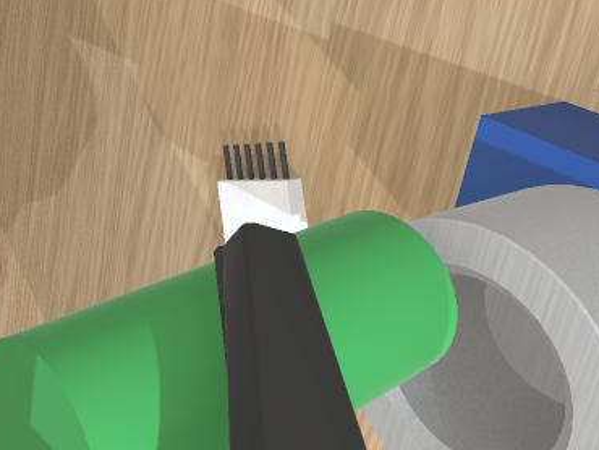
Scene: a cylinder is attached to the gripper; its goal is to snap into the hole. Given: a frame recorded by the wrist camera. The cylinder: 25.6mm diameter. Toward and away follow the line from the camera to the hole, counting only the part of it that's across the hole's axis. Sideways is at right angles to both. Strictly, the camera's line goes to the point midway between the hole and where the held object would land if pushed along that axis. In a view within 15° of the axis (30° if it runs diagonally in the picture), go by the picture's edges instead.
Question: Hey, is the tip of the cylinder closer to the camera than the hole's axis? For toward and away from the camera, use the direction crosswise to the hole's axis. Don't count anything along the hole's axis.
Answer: No
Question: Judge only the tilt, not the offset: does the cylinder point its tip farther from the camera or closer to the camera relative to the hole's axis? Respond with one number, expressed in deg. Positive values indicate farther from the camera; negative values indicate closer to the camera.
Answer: 1
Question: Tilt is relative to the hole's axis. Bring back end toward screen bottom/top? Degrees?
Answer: Toward screen top, 4°
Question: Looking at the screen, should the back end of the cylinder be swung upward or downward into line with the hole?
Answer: upward
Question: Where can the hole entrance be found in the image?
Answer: [461, 371]
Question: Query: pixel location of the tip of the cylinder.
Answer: [381, 289]
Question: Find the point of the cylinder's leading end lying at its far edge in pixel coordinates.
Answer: [328, 314]
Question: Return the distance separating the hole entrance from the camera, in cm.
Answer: 14.2 cm
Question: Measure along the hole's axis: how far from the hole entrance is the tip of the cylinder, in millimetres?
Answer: 6 mm
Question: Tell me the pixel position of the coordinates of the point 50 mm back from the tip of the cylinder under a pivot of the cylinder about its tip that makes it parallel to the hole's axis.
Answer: [125, 377]
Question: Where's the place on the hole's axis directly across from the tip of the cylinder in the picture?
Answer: [439, 382]
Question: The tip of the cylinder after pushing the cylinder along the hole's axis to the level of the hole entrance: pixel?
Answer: [402, 282]
